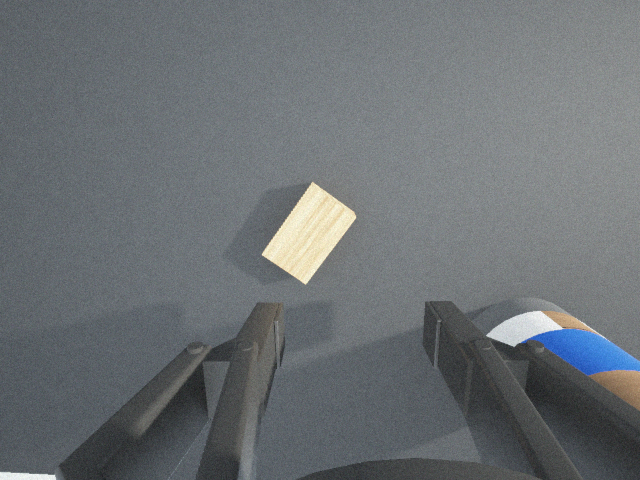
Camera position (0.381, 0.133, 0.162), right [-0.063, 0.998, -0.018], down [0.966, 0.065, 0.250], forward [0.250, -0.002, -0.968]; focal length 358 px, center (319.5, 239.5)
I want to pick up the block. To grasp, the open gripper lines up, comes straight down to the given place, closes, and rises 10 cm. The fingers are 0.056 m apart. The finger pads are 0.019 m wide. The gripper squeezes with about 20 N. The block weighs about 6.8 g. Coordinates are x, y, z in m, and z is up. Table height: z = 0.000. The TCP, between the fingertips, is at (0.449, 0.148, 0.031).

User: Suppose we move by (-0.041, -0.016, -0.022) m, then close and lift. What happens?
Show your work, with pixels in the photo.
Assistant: Open fingertips: (256, 212) and (385, 210)
Their height above the table: 0.009 m
Way in: clear.
The fingers overlap it by 0.004 m from their tips.
Width at the pads: 0.033 m
Once gripped, the pads press on it about 5° from head-on.
Weight: about 6.8 g
Center of mass: (309, 232), 0.010 m horizontally from the middle of where it's gripped
The pads can hold that.
Answer: It's held firmly, and lifts cleanly.

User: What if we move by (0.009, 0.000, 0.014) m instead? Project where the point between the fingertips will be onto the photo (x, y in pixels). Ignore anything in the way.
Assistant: (354, 364)

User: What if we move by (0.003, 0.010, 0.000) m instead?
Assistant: (377, 332)

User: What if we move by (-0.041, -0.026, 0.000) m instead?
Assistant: (294, 219)

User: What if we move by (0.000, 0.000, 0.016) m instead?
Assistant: (356, 345)

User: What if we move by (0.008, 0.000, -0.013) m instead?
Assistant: (349, 325)

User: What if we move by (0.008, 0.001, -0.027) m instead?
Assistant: (349, 311)
